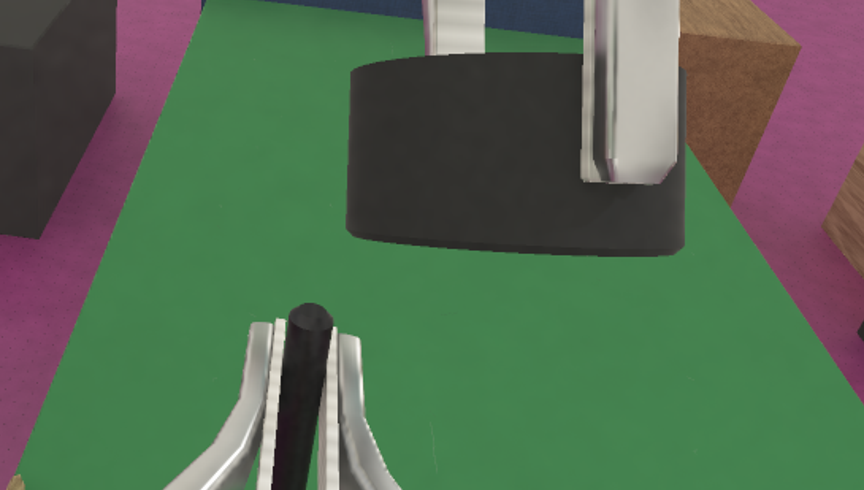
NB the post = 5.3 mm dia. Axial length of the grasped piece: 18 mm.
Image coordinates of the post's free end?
(312, 310)
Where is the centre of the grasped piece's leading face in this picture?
(505, 242)
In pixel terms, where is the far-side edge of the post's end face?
(315, 303)
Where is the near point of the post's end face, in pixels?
(309, 317)
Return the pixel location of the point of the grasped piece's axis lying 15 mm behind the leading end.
(508, 106)
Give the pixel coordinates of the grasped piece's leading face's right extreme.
(678, 251)
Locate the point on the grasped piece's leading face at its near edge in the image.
(508, 253)
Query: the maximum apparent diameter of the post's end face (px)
28 px
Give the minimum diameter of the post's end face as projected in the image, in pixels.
15 px
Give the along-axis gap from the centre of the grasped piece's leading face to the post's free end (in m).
0.012 m
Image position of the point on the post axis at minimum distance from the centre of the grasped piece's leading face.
(327, 217)
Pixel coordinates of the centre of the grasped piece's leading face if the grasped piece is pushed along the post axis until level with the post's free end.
(482, 335)
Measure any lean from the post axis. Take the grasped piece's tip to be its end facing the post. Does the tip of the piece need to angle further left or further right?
Further left
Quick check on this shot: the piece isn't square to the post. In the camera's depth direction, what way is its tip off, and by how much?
Toward the camera, 23°
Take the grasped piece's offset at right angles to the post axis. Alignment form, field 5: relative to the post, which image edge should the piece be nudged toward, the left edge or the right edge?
Left edge
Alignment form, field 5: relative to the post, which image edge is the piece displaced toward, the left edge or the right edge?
Right edge
